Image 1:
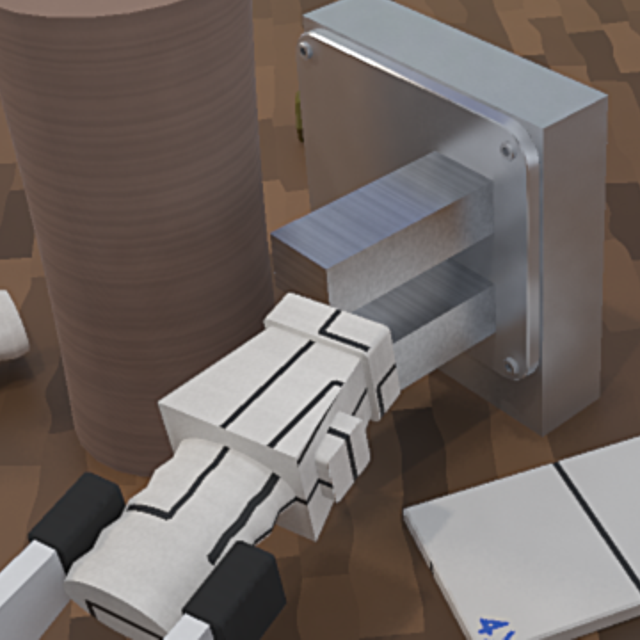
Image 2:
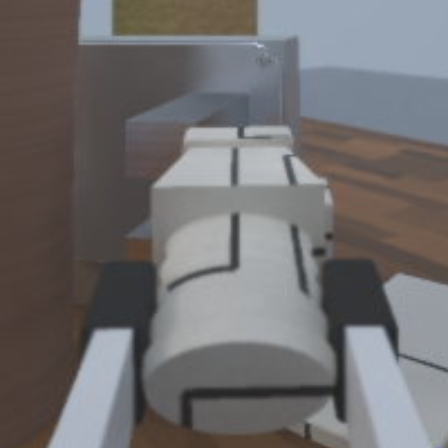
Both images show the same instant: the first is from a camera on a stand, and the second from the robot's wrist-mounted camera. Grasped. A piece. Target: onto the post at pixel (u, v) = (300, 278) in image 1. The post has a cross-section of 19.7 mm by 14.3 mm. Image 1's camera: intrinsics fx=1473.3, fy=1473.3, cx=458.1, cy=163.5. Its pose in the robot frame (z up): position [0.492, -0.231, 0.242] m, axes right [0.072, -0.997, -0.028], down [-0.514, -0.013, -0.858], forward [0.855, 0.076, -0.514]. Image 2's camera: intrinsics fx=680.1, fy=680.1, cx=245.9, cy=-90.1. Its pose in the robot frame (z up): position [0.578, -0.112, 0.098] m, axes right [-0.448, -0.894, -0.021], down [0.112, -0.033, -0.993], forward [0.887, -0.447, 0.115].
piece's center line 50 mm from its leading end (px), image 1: (196, 520)
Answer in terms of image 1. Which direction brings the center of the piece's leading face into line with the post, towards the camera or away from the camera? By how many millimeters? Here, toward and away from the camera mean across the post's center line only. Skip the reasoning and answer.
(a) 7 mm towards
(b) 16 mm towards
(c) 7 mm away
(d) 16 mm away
d
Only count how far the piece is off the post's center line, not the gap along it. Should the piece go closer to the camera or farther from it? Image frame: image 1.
Farther
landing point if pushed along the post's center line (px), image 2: (246, 160)
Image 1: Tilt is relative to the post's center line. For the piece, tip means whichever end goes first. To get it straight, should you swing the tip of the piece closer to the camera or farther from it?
closer
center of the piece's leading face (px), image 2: (238, 167)
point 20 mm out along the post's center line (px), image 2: (126, 170)
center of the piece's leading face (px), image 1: (344, 343)
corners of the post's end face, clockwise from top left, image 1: (269, 233), (326, 269), (331, 323), (275, 286)
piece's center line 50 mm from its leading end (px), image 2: (239, 289)
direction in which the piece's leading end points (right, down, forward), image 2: [-0.01, -0.03, 1.00]
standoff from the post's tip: 7 mm
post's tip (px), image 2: (160, 150)
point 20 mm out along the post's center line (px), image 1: (225, 317)
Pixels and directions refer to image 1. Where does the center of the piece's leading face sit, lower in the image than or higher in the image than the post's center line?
lower
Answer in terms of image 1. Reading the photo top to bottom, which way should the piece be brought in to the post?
Toward the top
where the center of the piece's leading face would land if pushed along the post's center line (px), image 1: (369, 328)
